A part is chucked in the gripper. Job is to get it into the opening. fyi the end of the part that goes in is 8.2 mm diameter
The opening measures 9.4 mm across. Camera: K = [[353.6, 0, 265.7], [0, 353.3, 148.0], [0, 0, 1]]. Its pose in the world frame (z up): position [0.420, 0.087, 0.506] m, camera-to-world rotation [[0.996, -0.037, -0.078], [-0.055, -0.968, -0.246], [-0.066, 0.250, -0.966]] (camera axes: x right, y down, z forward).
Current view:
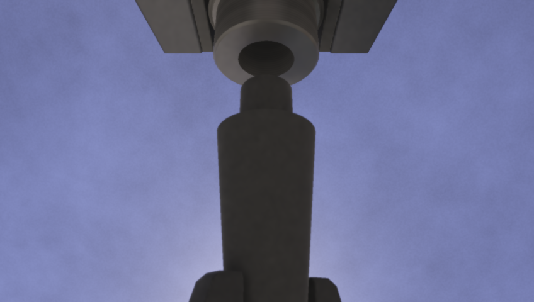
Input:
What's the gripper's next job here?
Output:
It's lined up and straight, so slide it straight in.

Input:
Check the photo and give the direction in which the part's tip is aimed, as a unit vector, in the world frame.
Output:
[0.00, 0.77, -0.64]

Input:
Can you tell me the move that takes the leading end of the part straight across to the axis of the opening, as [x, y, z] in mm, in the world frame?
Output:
[0.0, 0.0, 0.0]
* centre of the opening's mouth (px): (266, 60)
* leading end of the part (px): (266, 89)
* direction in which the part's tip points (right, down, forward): [0.00, -0.90, 0.43]
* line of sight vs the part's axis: 55°
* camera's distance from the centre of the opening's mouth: 6.1 cm
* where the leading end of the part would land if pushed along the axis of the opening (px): (266, 60)
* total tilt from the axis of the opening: 0°
